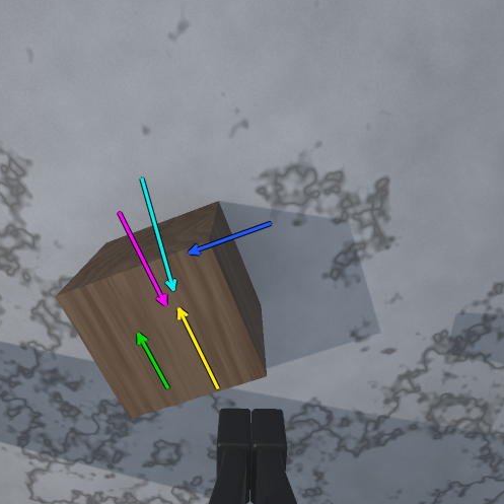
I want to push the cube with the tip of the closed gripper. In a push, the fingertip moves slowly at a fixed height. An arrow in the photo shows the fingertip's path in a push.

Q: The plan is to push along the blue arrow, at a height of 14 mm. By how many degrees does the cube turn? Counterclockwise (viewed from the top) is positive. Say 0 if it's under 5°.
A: 25
